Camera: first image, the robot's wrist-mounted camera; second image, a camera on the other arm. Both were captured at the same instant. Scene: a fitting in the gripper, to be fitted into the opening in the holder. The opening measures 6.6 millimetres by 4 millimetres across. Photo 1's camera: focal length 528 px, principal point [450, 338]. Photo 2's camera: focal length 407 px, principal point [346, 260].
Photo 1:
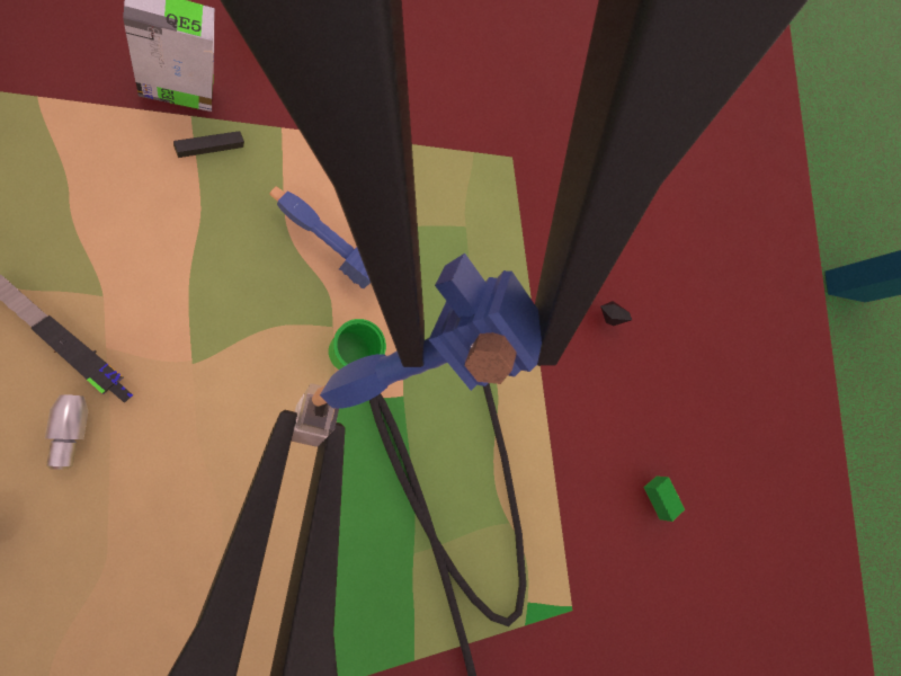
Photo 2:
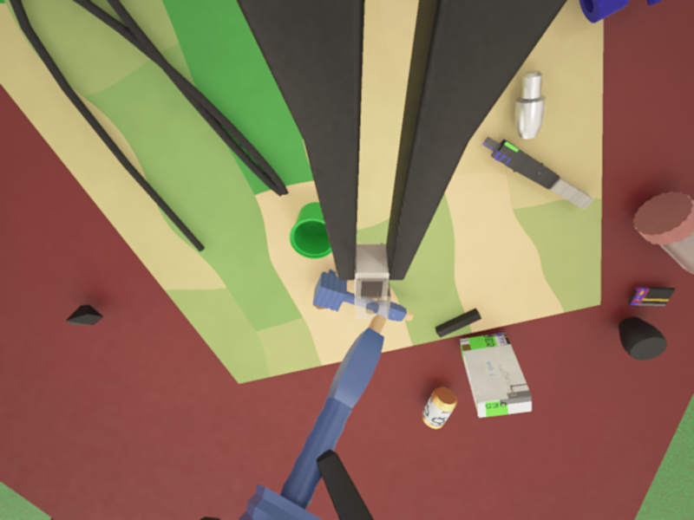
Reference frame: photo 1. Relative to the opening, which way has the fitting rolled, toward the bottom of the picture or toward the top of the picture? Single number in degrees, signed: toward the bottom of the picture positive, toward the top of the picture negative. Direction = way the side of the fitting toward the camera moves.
-20.3
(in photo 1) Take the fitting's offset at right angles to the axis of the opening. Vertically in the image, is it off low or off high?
High
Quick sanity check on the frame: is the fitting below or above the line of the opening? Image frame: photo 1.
Above
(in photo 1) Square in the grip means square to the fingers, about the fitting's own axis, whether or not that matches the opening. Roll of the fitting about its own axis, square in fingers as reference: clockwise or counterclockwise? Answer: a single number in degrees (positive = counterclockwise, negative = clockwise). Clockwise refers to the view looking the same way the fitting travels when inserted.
-25.6
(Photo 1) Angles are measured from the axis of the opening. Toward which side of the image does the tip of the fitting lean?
Left
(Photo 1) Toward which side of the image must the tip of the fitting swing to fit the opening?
Right
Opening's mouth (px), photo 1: [322, 406]
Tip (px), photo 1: [318, 397]
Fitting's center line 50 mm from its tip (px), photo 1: [440, 349]
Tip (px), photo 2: [379, 319]
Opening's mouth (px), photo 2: [372, 308]
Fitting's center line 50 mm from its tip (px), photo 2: [304, 476]
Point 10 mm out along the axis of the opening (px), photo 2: [373, 335]
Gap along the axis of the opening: 3 mm
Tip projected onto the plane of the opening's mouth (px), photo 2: [379, 311]
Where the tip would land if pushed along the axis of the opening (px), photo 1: [316, 399]
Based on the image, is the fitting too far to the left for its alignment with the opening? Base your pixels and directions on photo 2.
No
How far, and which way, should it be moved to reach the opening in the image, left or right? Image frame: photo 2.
2 mm left
